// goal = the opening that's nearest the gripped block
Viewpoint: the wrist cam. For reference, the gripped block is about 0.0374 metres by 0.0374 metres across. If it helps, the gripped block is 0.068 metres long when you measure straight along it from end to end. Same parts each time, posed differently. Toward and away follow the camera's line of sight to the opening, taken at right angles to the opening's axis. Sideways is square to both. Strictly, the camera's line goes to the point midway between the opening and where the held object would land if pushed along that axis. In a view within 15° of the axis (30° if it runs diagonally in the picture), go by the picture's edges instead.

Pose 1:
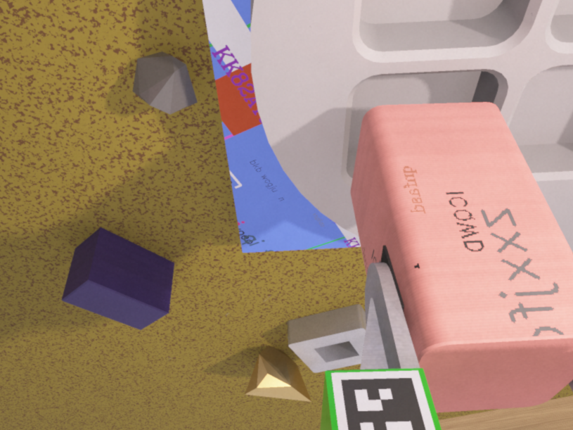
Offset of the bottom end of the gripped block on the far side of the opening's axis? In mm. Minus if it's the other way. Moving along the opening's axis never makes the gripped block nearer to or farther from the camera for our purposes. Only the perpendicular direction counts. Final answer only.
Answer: -1.6
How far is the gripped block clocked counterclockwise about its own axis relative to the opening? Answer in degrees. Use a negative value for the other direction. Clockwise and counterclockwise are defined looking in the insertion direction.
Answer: -2
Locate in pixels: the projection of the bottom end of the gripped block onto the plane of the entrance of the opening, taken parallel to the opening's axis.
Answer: (412, 134)

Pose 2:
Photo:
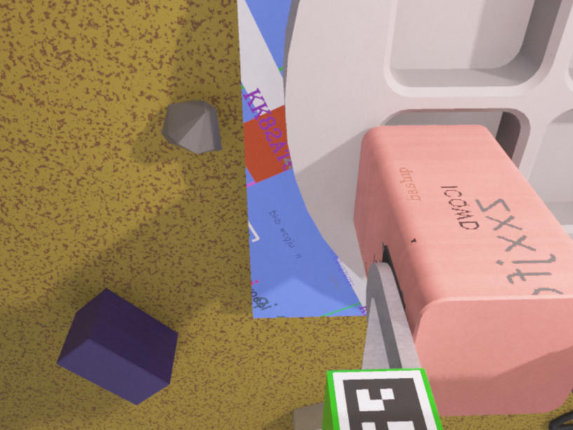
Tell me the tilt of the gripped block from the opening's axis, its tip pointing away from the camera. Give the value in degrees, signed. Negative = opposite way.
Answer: 0
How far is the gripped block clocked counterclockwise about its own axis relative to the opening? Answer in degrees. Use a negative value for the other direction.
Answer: 0
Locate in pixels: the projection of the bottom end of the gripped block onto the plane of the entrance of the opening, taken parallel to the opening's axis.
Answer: (416, 178)

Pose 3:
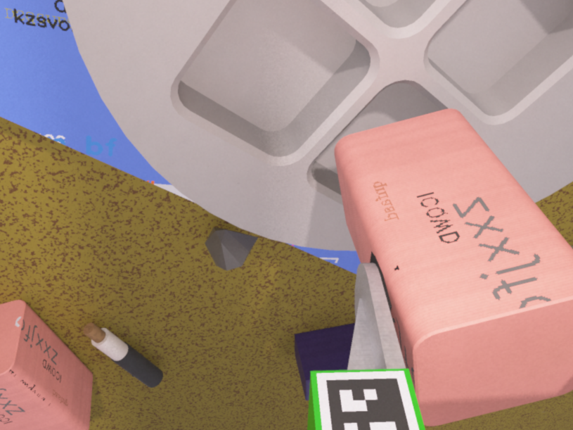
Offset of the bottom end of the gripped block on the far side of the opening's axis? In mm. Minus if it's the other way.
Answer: -3.9
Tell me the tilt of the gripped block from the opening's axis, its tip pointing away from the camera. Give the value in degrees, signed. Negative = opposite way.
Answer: 5
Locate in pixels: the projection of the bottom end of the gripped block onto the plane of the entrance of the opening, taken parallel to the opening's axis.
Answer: (388, 152)

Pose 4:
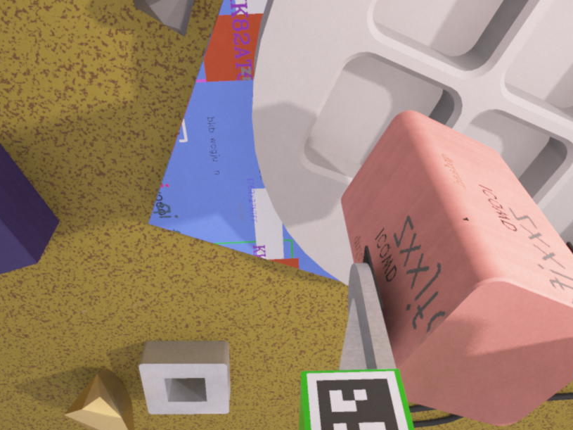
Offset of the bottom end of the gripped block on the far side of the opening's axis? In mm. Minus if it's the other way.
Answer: 7.1
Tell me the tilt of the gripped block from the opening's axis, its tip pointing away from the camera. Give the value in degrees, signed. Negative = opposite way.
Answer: 0
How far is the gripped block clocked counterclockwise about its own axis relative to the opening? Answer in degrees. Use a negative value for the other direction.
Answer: -3
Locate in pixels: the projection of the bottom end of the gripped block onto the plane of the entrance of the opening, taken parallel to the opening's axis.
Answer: (400, 141)

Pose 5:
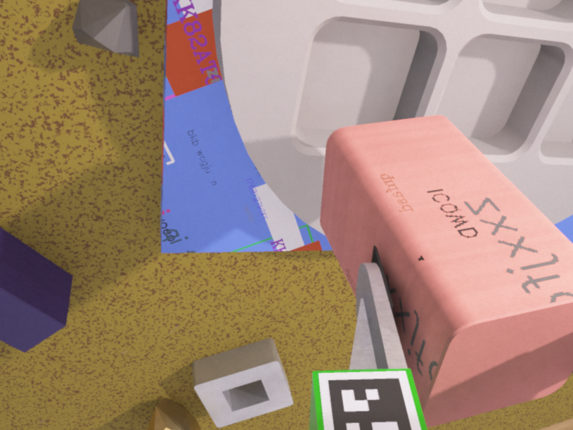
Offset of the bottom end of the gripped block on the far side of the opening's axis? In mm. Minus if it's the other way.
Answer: 10.0
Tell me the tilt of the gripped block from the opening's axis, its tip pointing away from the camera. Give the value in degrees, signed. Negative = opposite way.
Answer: -3
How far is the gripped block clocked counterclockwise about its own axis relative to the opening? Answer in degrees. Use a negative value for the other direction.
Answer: 9
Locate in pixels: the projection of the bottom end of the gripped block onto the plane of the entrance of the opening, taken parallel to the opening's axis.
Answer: (355, 135)
